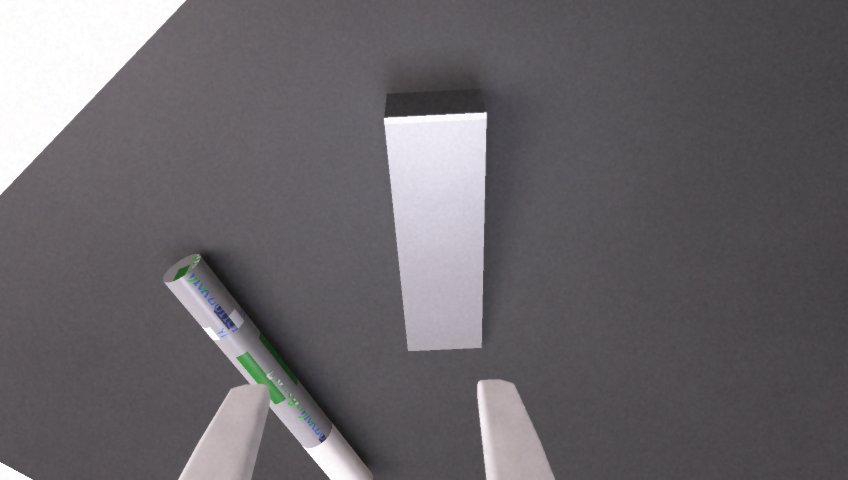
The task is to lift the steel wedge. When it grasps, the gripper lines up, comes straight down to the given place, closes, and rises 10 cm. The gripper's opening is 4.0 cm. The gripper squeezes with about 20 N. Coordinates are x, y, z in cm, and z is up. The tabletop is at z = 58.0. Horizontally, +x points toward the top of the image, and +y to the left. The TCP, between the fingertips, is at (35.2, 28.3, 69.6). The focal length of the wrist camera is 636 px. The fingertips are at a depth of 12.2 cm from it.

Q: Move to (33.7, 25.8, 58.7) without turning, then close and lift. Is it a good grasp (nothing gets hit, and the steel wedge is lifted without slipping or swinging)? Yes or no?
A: No

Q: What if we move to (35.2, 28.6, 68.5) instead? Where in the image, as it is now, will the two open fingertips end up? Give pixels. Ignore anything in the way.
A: (264, 353) and (457, 349)

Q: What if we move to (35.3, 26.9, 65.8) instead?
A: (354, 273) and (520, 269)

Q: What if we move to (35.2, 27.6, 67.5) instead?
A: (320, 323) and (502, 319)
